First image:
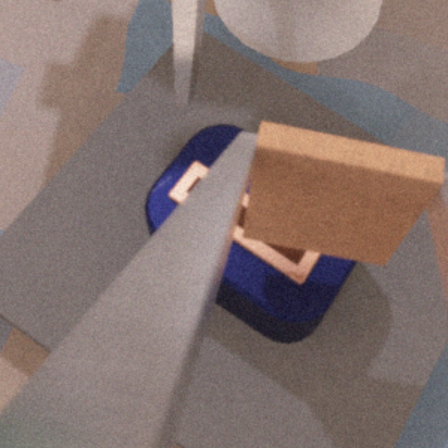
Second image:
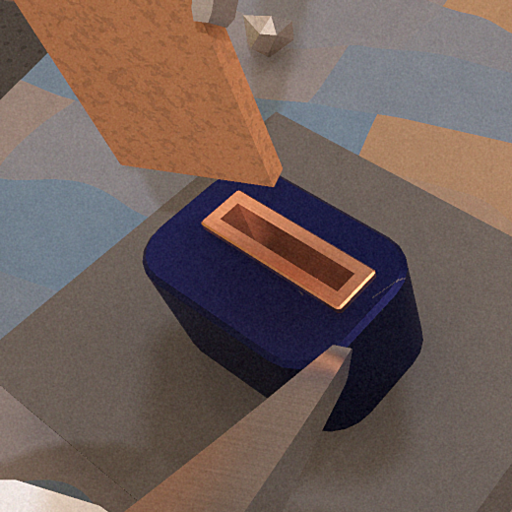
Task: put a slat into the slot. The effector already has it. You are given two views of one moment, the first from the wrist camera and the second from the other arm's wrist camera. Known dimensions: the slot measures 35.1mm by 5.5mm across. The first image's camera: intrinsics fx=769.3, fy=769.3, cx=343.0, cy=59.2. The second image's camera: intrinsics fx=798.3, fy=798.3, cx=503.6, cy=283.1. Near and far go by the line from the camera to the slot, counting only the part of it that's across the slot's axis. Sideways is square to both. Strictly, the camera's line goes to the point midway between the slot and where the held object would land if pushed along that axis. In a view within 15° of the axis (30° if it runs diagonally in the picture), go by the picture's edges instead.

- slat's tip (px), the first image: (315, 242)
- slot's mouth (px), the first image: (246, 219)
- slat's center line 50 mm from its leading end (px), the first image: (349, 158)
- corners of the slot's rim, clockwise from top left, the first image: (198, 175), (309, 248), (297, 265), (185, 191)
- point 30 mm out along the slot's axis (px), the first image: (251, 177)
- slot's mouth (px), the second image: (285, 245)
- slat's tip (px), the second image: (201, 167)
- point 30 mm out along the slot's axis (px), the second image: (243, 146)
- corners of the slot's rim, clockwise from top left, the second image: (219, 218), (237, 203), (354, 273), (337, 291)
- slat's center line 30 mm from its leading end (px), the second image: (141, 53)
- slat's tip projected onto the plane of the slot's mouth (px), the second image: (222, 210)
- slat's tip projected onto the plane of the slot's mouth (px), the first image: (309, 257)
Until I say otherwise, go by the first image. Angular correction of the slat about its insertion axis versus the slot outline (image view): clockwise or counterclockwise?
clockwise
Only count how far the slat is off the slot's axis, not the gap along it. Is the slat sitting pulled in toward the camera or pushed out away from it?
Pulled in toward the camera, 5.9 mm.
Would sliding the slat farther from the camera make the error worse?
No
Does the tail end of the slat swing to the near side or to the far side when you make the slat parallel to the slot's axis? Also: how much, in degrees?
near side, 1 deg
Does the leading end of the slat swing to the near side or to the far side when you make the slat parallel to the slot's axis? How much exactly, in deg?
far side, 1 deg
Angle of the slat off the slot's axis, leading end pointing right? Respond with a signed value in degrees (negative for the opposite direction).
0
